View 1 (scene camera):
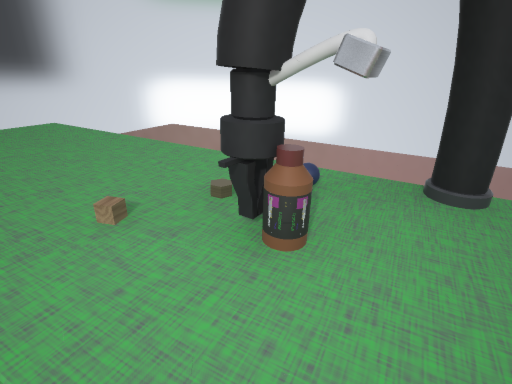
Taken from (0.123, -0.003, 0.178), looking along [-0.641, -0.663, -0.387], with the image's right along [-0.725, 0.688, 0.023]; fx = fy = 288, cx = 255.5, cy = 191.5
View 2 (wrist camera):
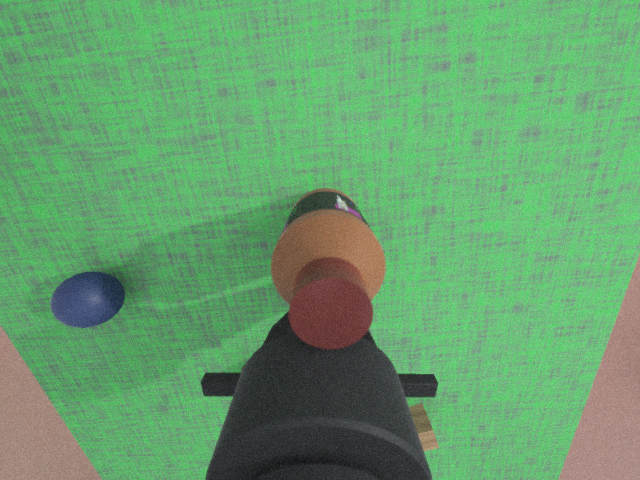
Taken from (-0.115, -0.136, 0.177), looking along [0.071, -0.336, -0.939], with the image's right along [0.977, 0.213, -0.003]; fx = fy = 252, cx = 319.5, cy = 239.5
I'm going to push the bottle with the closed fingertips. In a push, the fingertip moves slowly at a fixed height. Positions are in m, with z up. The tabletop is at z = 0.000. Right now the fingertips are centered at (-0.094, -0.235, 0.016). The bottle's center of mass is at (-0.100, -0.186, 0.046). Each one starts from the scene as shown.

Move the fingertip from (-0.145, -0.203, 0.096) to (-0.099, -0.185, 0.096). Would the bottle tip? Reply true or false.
true

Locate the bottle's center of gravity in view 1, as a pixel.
(286, 202)

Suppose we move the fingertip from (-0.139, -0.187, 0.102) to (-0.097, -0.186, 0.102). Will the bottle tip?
Yes.
